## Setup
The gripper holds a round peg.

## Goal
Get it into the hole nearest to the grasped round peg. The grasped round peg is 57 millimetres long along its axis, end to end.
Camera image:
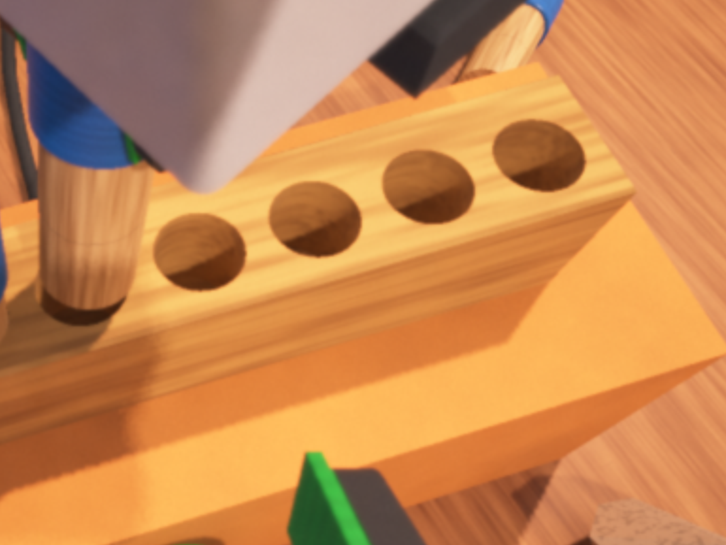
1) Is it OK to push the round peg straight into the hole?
No. Swing the round peg's top 3° to the left and 2° toward the viewer, pivoting on its tip. Shift the round peg 1.3 mm to the left and 1.4 mm away from the viewer. Then guide it straight in.
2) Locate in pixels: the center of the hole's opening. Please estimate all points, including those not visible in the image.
(81, 285)
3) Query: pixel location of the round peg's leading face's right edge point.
(136, 269)
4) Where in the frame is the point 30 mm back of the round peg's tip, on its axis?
(97, 155)
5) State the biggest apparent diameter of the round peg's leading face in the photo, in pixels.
98 px
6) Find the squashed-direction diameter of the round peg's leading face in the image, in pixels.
80 px
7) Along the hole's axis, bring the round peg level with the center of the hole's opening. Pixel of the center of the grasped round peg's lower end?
(87, 290)
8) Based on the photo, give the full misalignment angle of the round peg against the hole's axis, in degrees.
4°
